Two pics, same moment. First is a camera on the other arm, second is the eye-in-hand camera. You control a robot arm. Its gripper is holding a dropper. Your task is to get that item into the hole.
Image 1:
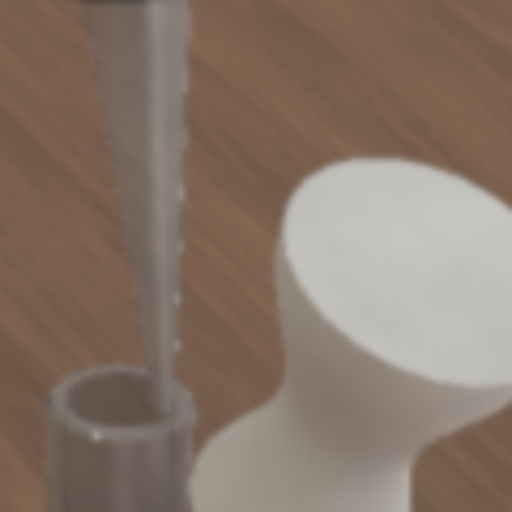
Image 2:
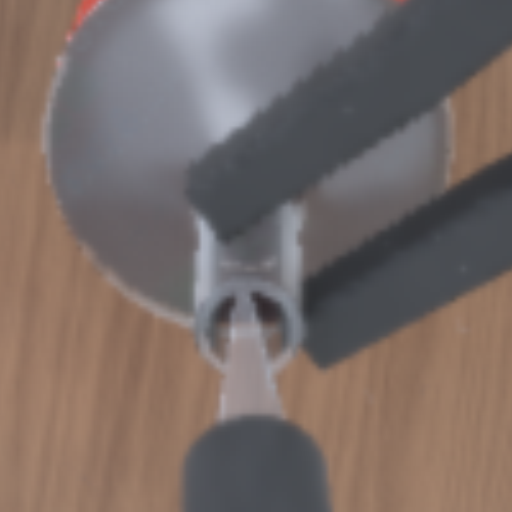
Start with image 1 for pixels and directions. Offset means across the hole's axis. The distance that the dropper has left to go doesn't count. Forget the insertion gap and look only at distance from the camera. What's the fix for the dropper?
Move it away from the camera.
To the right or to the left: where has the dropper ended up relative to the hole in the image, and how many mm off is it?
To the right, 3.7 mm
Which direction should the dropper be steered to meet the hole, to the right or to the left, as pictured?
It should be steered to the left.
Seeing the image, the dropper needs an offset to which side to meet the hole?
The left
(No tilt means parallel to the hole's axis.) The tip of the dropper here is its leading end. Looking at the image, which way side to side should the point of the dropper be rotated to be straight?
Left
